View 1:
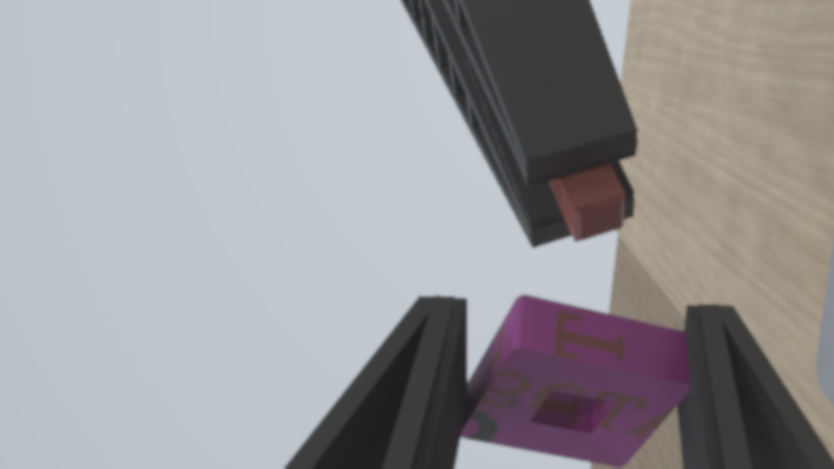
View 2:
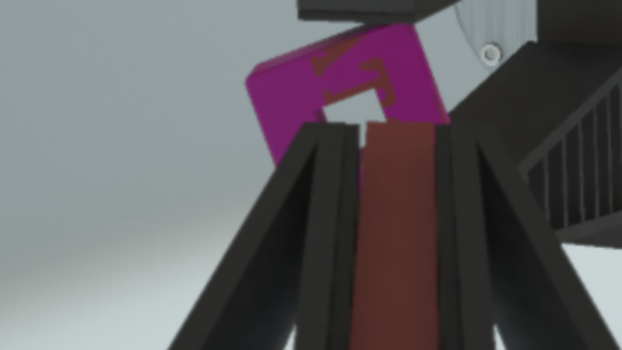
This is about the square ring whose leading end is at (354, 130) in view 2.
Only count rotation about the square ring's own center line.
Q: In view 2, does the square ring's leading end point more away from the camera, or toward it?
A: toward
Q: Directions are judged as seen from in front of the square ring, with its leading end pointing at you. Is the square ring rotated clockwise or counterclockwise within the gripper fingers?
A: counterclockwise
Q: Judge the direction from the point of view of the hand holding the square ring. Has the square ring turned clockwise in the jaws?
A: yes
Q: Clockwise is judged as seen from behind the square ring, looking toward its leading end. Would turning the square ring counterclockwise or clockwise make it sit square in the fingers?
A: counterclockwise
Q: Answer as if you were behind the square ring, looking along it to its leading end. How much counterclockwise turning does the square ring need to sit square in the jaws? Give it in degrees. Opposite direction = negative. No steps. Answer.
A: 19
